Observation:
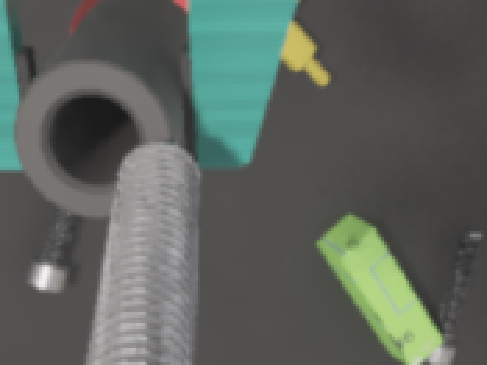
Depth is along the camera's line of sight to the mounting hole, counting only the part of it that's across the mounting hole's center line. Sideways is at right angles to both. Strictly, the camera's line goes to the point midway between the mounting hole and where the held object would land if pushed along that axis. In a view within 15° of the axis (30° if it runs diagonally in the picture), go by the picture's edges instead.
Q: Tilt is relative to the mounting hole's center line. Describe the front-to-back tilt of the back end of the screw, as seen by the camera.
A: Leaning away from the camera
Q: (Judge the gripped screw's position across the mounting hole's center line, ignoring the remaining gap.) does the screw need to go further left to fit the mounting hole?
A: yes
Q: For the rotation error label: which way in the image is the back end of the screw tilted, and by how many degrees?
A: Right, 7°
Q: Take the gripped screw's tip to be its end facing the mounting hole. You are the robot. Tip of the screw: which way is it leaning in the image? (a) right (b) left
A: b
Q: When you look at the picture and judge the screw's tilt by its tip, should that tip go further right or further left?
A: The tip should go further right.
